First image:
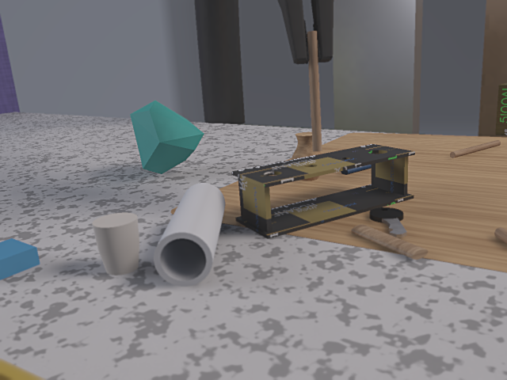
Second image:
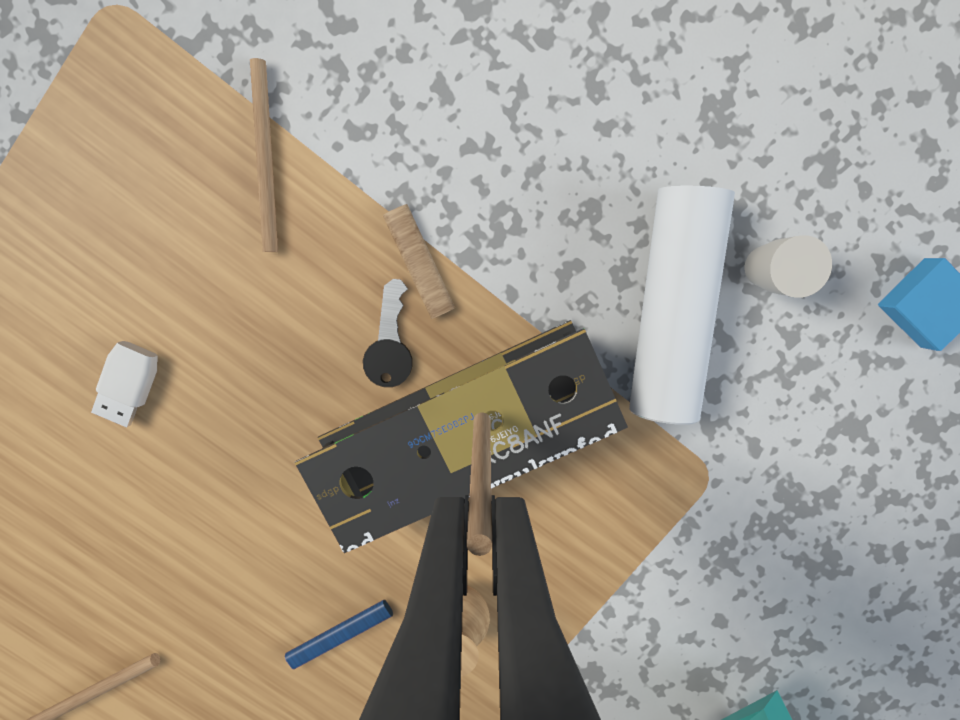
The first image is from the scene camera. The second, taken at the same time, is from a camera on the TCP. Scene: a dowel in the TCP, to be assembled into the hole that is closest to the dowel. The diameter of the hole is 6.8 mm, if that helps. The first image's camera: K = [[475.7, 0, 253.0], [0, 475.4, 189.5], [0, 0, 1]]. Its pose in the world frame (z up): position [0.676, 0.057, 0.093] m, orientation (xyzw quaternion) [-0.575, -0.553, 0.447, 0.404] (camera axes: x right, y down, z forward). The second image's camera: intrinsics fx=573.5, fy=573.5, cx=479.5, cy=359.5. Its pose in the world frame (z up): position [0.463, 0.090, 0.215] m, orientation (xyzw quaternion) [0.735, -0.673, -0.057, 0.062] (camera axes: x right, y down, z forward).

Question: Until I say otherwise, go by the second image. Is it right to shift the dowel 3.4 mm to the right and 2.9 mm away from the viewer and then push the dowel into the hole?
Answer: Not yet. Swing the dowel's rear end 8 degrees toward the viewer, pivoting on its tip. Then make that move, and slide it straight in.
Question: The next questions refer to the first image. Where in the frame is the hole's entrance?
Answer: [310, 165]
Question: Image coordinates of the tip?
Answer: [317, 151]
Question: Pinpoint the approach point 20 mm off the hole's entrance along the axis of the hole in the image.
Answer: [309, 130]
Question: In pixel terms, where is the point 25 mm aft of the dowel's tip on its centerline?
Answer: [315, 106]
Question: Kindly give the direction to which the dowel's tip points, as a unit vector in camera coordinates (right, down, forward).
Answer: [0.07, 0.99, 0.13]
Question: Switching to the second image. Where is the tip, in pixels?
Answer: [482, 420]
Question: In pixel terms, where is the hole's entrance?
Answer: [492, 421]
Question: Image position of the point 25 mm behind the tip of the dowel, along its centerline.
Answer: [481, 456]
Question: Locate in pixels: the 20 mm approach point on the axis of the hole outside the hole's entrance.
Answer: [494, 439]
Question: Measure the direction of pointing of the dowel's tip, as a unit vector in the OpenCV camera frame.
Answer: [0.01, -0.31, 0.95]
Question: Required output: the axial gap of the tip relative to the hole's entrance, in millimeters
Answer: 8.6
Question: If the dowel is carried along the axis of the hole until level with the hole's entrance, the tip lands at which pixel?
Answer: [481, 413]
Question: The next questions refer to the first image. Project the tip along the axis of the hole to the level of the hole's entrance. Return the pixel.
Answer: [317, 166]
